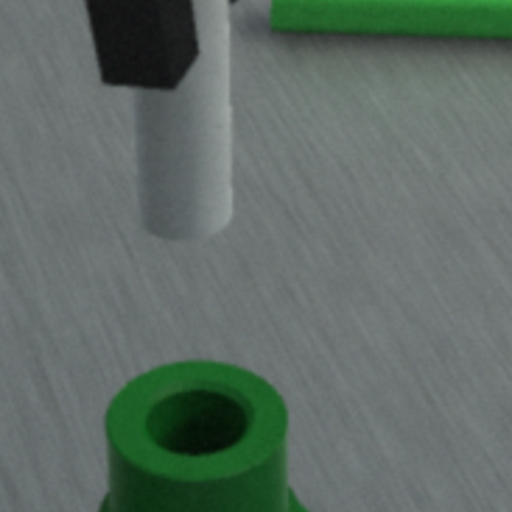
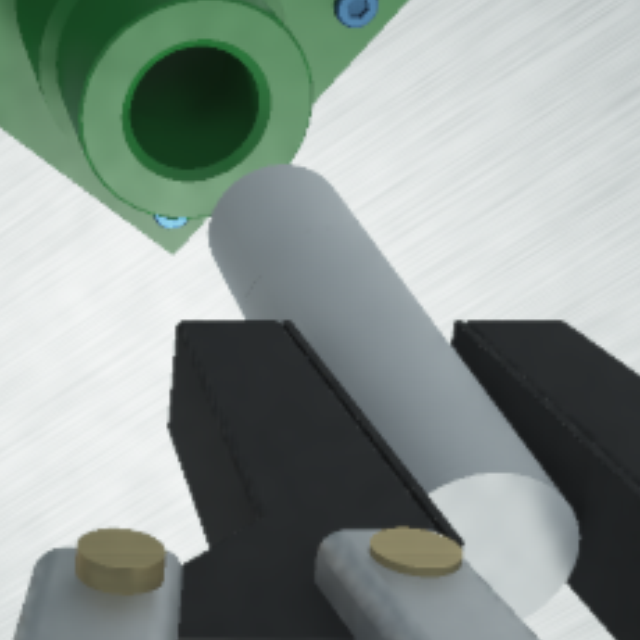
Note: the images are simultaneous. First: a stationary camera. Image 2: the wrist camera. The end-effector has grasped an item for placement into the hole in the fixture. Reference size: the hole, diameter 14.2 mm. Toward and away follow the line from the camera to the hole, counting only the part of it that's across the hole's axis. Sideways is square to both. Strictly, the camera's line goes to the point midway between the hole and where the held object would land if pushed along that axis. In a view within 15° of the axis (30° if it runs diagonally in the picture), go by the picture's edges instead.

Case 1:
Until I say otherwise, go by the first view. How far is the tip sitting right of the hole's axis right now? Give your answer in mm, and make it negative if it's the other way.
-0.7
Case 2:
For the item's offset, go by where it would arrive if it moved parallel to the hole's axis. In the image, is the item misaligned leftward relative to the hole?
Yes
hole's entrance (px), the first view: (196, 416)
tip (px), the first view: (184, 213)
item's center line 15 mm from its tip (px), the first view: (181, 116)
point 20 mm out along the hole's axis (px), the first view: (192, 304)
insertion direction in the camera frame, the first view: [0.01, 0.80, 0.60]
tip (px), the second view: (275, 228)
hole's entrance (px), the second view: (196, 112)
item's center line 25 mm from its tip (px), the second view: (353, 352)
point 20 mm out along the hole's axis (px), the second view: (236, 178)
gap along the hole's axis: 34.7 mm
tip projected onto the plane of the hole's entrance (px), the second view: (199, 104)
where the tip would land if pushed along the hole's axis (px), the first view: (191, 414)
